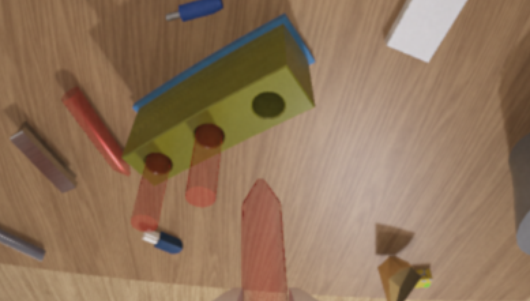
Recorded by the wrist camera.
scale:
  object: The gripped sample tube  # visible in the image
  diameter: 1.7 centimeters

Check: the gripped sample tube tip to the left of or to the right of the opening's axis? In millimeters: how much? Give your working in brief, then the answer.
Tip at x=260, y=181, opening at x=268, y=105
Gap along the axis ≈ 72.0 mm
Pushed straight in, it lands at x=261, y=93
Its miss has a component of 6.6 px to the left
Scale that way ≈ 1.71 px/mm
Offset = 6.6 / 1.71 = 3.9 mm
=> left, 3.9 mm
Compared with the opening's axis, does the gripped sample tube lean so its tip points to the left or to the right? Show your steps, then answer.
Tip at x=260, y=181
50 mm back along its center line: x=264, y=273
If it were straight, that would be at x=259, y=274
The difference has a component of 4.3 px to the right
At about 2.59 px/mm, that's 4.3 / 2.59 = 1.7 mm
Its rear end leans asin(1.7 / 50) = 2° that way, so its tip points to the left
=> left
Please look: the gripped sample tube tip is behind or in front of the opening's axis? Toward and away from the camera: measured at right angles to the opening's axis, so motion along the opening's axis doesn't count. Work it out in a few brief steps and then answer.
Tip at x=260, y=181, opening at x=268, y=105
Gap along the axis ≈ 72.0 mm
Pushed straight in, it lands at x=261, y=93
Its miss has a component of 12.4 px toward the viewer
Scale that way ≈ 1.38 px/mm
Offset = 12.4 / 1.38 = 9.0 mm
=> in front
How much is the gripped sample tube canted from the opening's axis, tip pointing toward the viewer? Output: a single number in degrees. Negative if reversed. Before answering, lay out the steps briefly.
Tip at x=260, y=181
50 mm back along its center line: x=264, y=273
If it were straight, that would be at x=259, y=274
The difference has a component of 1.4 px toward the viewer
At about 1.37 px/mm, that's 1.4 / 1.37 = 1.0 mm
Its rear end leans asin(1.0 / 50) = 1° that way, so its tip points away from the viewer
=> -1
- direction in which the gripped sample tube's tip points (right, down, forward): [-0.03, -0.76, 0.64]
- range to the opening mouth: 25.9 cm
